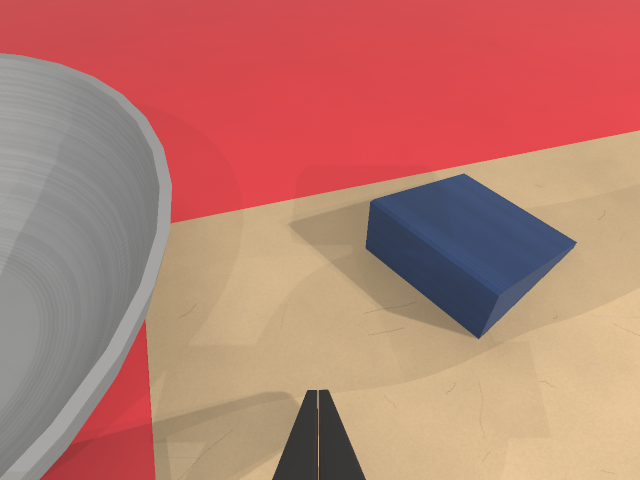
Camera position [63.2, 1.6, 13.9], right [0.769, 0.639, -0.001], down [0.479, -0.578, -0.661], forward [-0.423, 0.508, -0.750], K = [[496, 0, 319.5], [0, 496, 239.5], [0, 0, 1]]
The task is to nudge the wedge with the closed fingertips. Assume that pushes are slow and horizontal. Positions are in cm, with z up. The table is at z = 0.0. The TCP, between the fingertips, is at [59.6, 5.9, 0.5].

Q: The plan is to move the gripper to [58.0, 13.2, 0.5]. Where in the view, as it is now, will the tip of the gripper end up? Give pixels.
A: [413, 229]

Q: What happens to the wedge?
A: It slides, and turns clockwise by about 25° (seen from above).
